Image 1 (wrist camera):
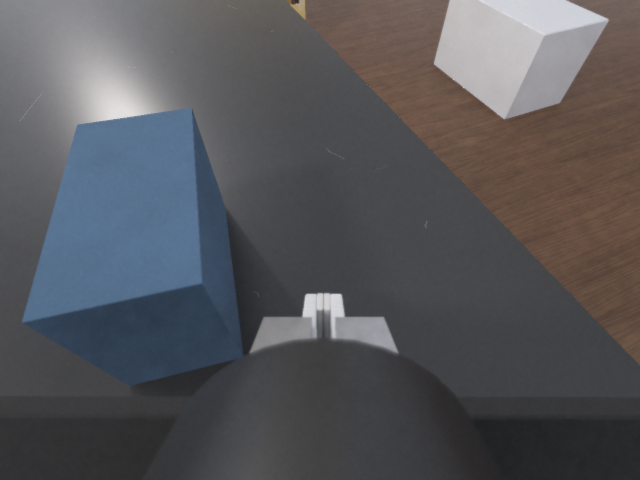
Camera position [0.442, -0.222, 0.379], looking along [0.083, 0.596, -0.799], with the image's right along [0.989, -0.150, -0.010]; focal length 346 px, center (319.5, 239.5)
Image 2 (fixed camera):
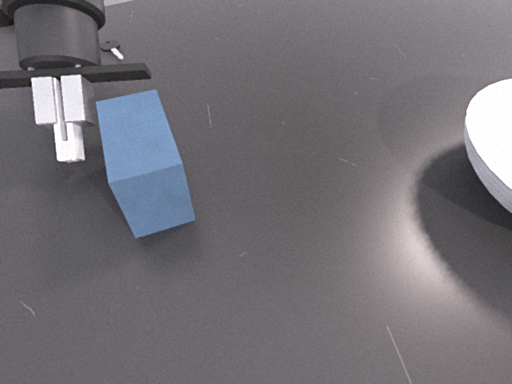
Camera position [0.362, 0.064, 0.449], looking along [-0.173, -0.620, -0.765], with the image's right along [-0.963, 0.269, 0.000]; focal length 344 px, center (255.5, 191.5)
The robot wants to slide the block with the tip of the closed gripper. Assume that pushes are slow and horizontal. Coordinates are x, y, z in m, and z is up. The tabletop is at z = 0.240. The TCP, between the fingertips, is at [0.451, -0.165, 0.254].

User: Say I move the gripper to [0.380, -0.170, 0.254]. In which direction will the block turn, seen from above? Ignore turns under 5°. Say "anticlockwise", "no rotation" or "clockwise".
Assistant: clockwise
